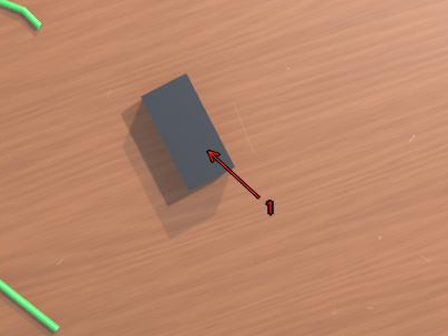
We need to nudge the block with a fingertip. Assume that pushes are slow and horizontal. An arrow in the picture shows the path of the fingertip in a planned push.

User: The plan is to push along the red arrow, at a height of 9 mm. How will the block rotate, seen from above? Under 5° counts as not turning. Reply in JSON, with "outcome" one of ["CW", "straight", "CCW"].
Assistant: {"outcome": "straight"}
